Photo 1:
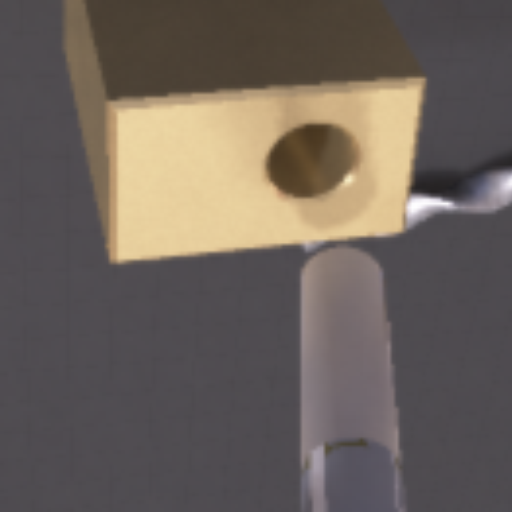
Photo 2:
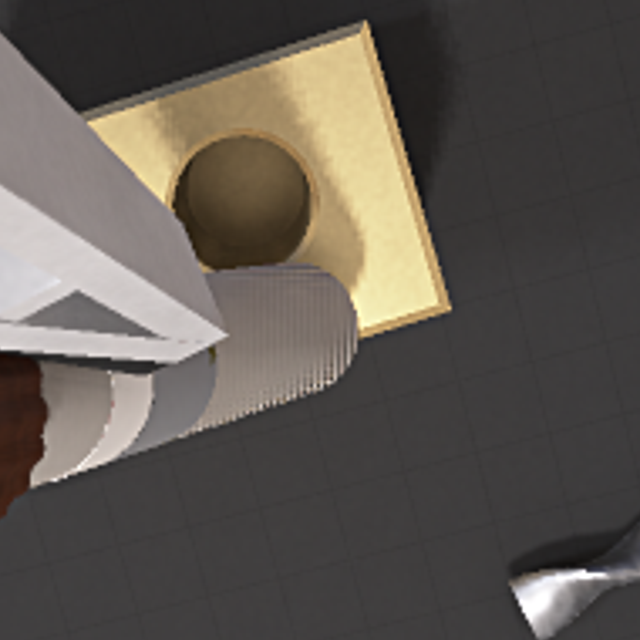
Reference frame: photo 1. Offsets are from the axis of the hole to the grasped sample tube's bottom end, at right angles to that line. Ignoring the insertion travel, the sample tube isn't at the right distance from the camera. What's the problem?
It's too far from the camera.

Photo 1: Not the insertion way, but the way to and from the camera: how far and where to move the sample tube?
10.3 mm closer to the camera

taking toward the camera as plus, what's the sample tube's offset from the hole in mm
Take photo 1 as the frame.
-10.3 mm

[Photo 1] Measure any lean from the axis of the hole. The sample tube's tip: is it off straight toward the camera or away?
Away, by 12°.

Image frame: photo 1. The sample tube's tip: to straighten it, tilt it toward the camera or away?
Toward, by 12°.

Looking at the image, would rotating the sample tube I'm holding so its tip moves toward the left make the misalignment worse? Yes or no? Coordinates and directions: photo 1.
No

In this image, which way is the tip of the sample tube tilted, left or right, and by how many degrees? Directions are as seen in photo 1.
Right, 11 degrees
